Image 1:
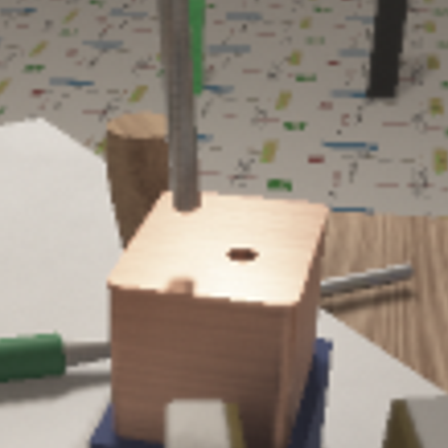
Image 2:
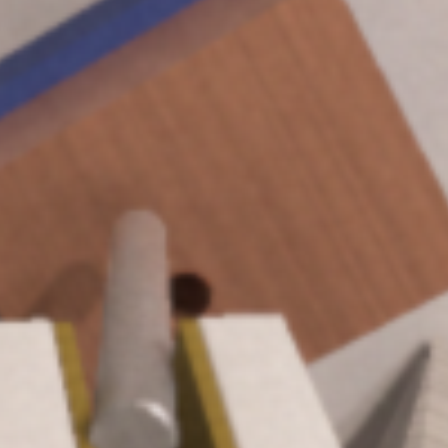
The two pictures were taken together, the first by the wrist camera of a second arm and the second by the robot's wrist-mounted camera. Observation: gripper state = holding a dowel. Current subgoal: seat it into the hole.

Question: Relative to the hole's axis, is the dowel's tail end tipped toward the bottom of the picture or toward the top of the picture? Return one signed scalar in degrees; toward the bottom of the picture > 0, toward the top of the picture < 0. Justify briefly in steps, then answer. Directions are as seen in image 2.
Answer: Leading end at [138, 235]
50 mm back along its center line: [135, 349]
If it were straight, that would be at [195, 354]
The difference has a component of 3.4 px toward the top of the picture
At about 10.97 px/mm, that's 3.4 / 10.97 = 0.3 mm
Its tail end leans asin(0.3 / 50) = 0° that way
Answer: 0

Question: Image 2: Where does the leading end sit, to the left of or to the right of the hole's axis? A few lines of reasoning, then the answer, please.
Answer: Leading end at [138, 235], hole at [185, 298]
Gap along the axis ≈ 10.5 mm
Pushed straight in, it lands at [129, 217]
Its miss has a component of 60.9 px to the left
Scale that way ≈ 8.15 px/mm
Offset = 60.9 / 8.15 = 7.5 mm
Answer: Left

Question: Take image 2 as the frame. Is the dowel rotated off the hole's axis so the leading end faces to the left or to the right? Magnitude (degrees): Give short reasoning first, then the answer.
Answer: Leading end at [138, 235]
50 mm back along its center line: [135, 349]
If it were straight, that would be at [195, 354]
The difference has a component of 59.7 px to the left
At about 11.53 px/mm, that's 59.7 / 11.53 = 5.2 mm
Its tail end leans asin(5.2 / 50) = 6° that way, so its leading end points to the right
Answer: 6° right

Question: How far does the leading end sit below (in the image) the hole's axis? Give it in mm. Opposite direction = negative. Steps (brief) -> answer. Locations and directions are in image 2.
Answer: Leading end at [138, 235], hole at [185, 298]
Gap along the axis ≈ 10.5 mm
Pushed straight in, it lands at [129, 217]
Its miss has a component of 80.2 px toward the top of the picture
Scale that way ≈ 7.9 px/mm
Offset = 80.2 / 7.9 = 10.2 mm
Answer: -10.2
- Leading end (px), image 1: [187, 207]
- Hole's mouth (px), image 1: [242, 254]
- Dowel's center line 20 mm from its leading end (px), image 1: [180, 120]
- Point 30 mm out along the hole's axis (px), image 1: [248, 123]
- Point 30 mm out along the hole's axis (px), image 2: [221, 367]
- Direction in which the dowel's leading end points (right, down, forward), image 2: [0.18, -0.30, 0.94]
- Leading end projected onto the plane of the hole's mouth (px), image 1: [186, 251]

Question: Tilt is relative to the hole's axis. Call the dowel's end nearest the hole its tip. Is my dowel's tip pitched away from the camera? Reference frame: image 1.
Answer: Yes.

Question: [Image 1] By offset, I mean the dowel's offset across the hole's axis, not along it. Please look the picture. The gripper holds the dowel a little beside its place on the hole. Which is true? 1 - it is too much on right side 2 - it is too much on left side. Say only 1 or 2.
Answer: 2

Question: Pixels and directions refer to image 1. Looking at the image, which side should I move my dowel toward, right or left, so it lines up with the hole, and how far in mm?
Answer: Right, 12.5 mm
